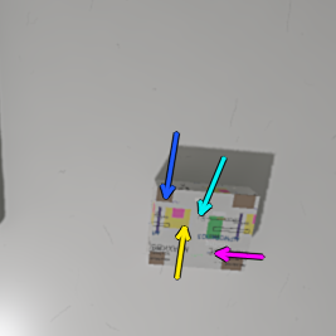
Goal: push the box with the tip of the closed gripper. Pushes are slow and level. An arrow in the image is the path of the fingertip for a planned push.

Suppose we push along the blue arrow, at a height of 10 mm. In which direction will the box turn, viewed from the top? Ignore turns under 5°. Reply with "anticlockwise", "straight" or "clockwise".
anticlockwise
